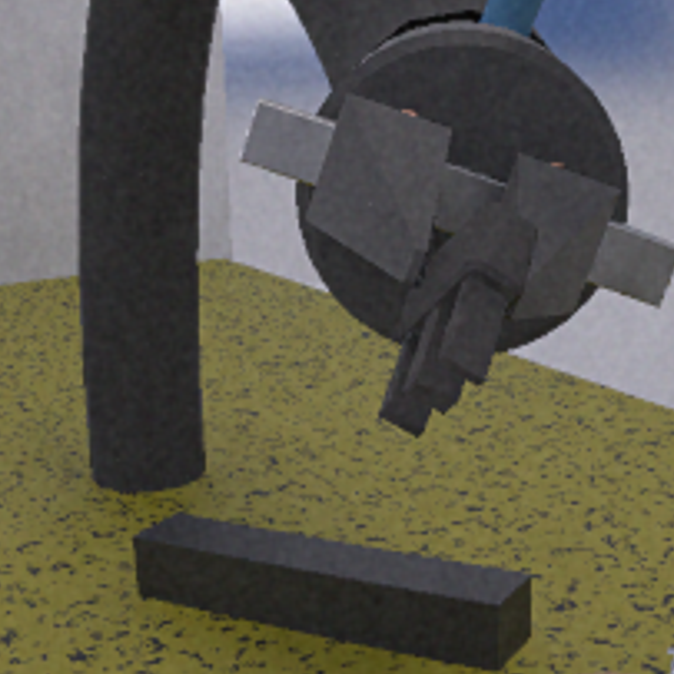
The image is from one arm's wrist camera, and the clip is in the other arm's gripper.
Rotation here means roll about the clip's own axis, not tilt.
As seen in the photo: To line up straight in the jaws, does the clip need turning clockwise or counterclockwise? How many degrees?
Counterclockwise, 16 deg

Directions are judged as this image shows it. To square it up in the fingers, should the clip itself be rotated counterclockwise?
Yes
